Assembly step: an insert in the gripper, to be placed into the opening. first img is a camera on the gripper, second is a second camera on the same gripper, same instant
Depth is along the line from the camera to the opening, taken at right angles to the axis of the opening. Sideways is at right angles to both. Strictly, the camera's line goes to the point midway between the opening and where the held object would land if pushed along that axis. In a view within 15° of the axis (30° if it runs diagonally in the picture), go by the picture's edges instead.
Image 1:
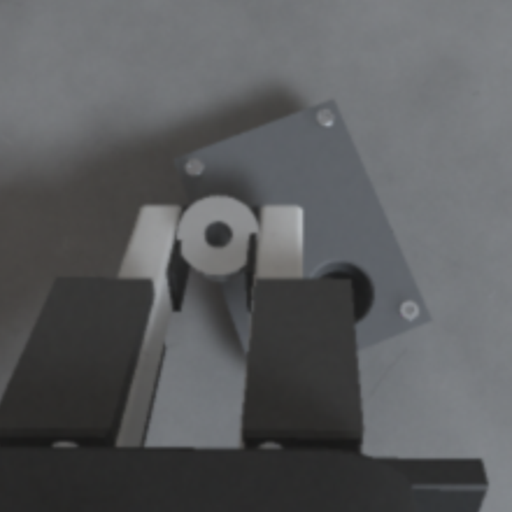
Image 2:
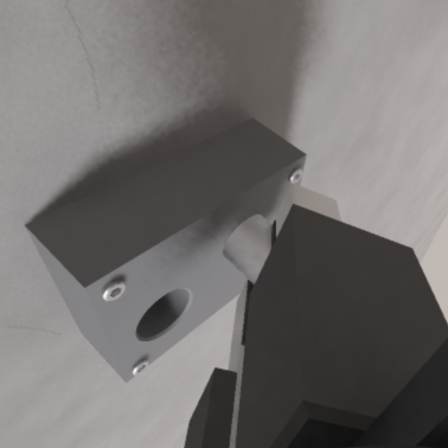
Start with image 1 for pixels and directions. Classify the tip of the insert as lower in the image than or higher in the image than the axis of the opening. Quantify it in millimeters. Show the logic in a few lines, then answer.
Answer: Tip at [221, 256], opening at [340, 292]
Gap along the axis ≈ 9.6 mm
Pushed straight in, it lands at [226, 261]
Its miss has a component of 31.1 px up in the image
Scale that way ≈ 3.22 px/mm
Offset = 31.1 / 3.22 = 9.7 mm
So: higher, 9.7 mm
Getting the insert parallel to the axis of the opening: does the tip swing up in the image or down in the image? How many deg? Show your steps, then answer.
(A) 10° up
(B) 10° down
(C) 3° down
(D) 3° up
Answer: Tip at [221, 256]
20 mm back along its center line: [219, 239]
If it were straight, that would be at [211, 242]
The difference has a component of 3.7 px up in the image
At about 3.71 px/mm, that's 3.7 / 3.71 = 1.0 mm
Its back end leans asin(1.0 / 20) = 3° that way, so its tip points down in the image
So: D
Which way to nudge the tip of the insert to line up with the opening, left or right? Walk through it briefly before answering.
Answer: Tip at [221, 256], opening at [340, 292]
Gap along the axis ≈ 9.6 mm
Pushed straight in, it lands at [226, 261]
Its miss has a component of 114.2 px left
Scale that way ≈ 3.25 px/mm
Offset = 114.2 / 3.25 = 35.1 mm
So: right
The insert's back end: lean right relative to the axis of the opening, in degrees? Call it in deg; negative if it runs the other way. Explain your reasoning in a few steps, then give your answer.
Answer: Tip at [221, 256]
20 mm back along its center line: [219, 239]
If it were straight, that would be at [211, 242]
The difference has a component of 7.7 px right
At about 3.77 px/mm, that's 7.7 / 3.77 = 2.0 mm
Its back end leans asin(2.0 / 20) = 6° that way, so its tip points left
So: 6
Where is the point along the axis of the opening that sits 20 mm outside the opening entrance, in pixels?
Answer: [343, 283]
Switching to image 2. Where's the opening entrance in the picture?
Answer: [165, 314]
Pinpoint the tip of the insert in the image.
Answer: [243, 236]
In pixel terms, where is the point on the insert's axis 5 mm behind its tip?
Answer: [256, 247]
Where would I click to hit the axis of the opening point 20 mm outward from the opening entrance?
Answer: [209, 357]
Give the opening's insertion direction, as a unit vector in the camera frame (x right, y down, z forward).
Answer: [-0.75, -0.59, 0.31]
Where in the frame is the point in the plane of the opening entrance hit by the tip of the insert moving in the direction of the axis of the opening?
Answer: [220, 217]
